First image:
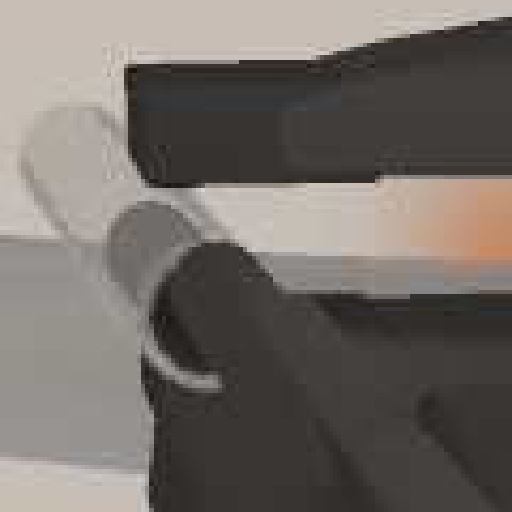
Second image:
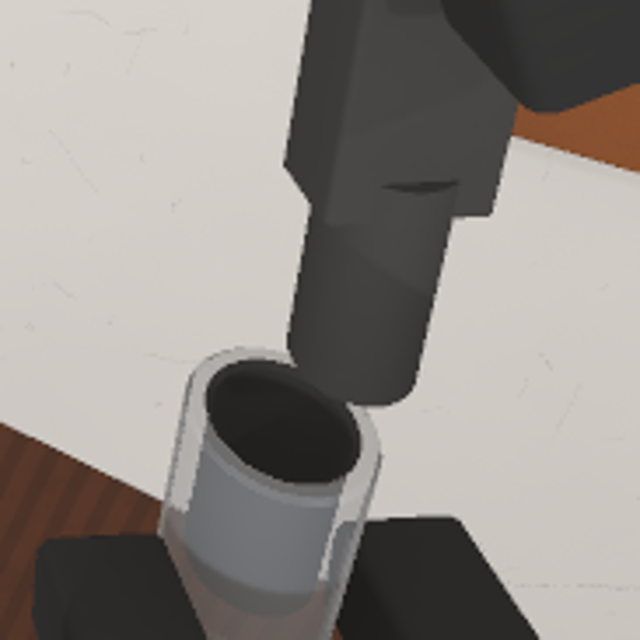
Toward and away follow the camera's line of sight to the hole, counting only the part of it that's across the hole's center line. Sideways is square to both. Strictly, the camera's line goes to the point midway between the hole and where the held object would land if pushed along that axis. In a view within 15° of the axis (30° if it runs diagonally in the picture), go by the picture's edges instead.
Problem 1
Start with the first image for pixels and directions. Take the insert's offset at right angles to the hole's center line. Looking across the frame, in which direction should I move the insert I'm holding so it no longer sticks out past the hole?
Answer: To the right.
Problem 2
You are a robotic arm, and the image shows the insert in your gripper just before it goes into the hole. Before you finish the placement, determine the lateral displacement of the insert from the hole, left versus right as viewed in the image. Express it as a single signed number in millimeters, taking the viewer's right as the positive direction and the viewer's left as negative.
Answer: -0.8 mm
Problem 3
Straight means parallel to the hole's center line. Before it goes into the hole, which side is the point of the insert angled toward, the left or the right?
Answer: It's angled toward the right.
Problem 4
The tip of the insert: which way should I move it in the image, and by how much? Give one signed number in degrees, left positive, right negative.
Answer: 4°
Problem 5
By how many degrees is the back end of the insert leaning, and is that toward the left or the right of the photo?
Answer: 4°, toward the left.
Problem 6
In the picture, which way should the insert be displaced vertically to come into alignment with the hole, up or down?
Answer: Down
